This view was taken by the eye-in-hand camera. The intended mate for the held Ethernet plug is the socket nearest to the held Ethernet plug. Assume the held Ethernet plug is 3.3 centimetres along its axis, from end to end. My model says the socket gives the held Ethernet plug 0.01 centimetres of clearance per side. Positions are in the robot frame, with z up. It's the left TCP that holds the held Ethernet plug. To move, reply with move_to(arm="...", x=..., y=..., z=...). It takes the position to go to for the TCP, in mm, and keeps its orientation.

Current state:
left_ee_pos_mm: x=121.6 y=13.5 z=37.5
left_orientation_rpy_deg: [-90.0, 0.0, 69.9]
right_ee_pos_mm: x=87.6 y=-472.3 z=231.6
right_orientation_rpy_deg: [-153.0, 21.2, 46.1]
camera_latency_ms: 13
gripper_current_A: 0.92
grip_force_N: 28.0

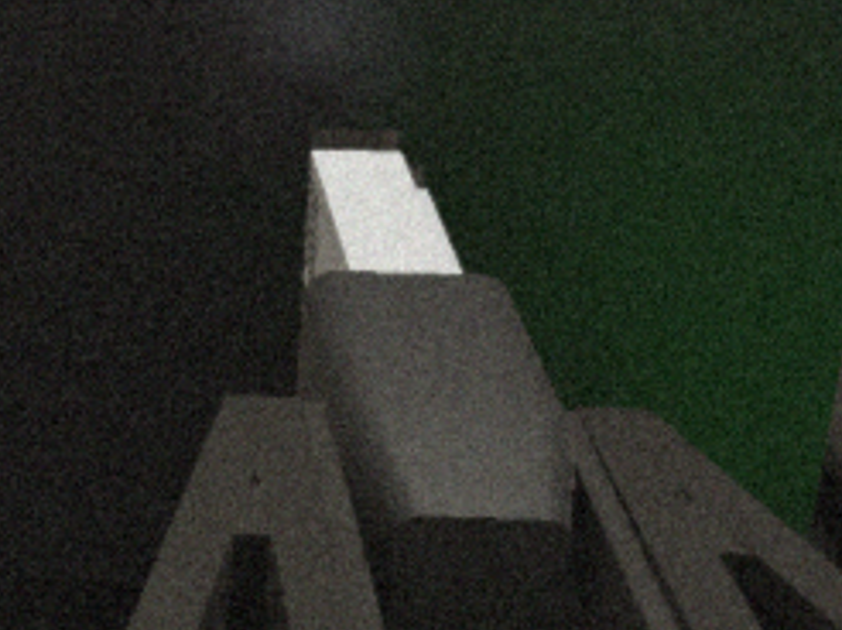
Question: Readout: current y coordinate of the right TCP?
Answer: -472.3

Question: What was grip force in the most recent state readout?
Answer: 28.0 N

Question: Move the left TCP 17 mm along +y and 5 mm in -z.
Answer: move_to(arm="left", x=121.6, y=30.5, z=32.5)
